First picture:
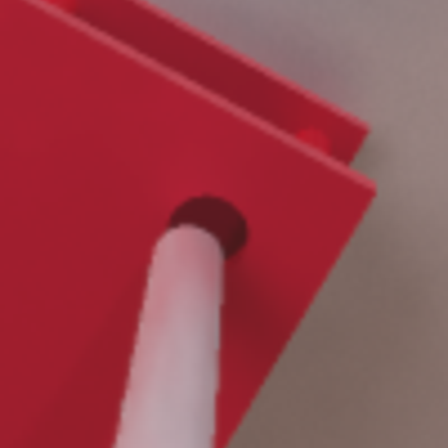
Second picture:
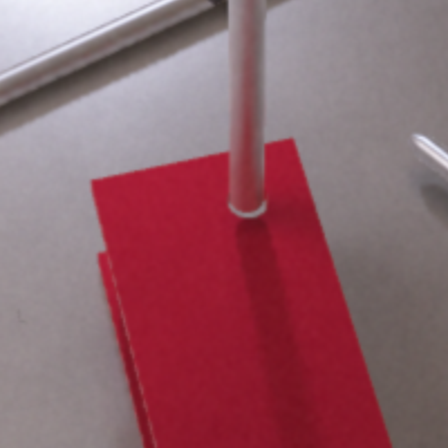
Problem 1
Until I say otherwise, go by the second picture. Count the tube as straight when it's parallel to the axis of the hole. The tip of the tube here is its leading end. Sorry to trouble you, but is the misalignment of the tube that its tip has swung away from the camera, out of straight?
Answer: No

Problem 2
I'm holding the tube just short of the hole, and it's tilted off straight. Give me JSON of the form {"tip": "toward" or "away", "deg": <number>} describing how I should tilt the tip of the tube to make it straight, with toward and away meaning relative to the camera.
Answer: {"tip": "away", "deg": 3}

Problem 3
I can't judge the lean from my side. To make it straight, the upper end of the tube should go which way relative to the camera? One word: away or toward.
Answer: toward

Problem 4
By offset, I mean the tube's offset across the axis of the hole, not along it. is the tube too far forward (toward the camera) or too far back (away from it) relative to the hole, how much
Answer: too far forward, 2.4 mm
